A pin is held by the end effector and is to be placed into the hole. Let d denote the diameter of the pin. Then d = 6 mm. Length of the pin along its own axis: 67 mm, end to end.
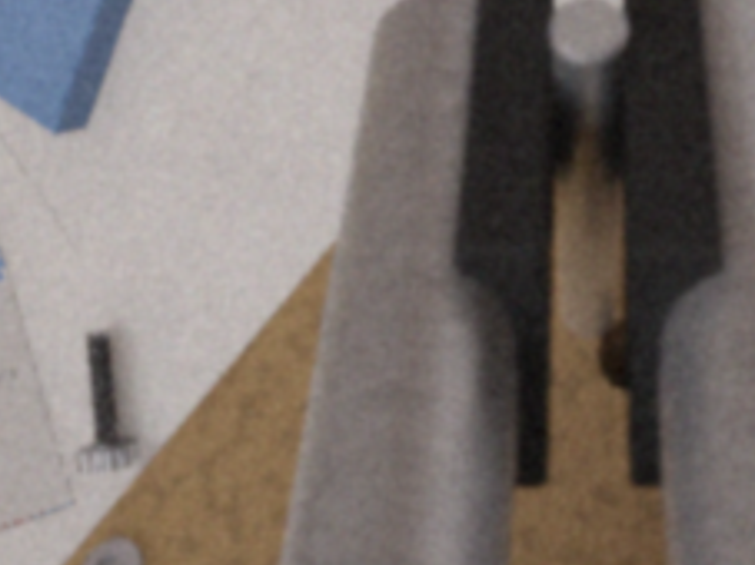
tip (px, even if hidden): [588, 311]
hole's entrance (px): [634, 354]
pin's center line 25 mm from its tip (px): [588, 225]
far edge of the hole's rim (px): [625, 317]
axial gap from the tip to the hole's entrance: 8 mm
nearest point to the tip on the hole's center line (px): [629, 331]
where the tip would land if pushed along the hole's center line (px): [595, 335]
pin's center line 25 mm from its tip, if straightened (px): [565, 227]
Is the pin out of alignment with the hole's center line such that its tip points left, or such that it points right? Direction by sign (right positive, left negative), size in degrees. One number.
-5
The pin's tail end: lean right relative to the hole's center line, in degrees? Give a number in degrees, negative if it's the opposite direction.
+5
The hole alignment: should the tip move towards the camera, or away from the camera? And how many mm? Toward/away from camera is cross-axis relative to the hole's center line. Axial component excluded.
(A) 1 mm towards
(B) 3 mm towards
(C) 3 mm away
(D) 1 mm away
B
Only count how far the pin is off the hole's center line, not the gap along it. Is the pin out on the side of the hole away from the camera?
Yes
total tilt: 5°
